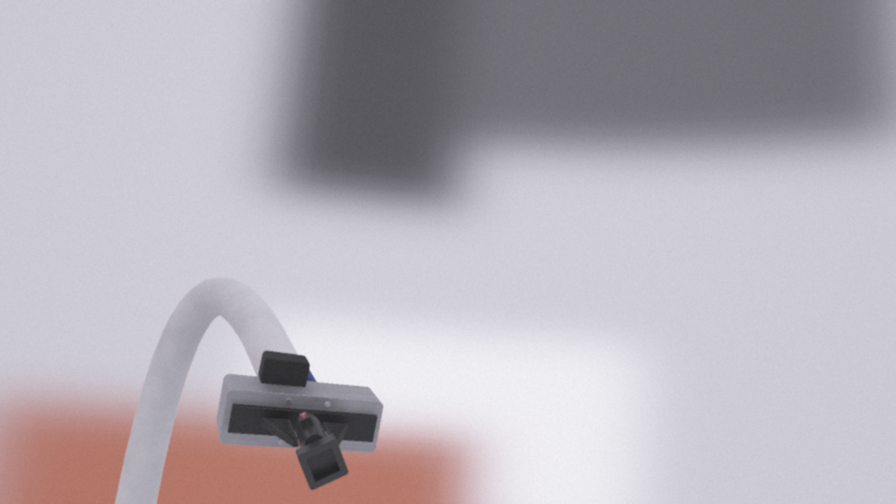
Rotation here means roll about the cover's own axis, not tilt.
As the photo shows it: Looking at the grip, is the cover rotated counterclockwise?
Yes
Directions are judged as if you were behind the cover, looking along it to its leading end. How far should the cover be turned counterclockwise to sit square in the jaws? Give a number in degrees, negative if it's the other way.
30
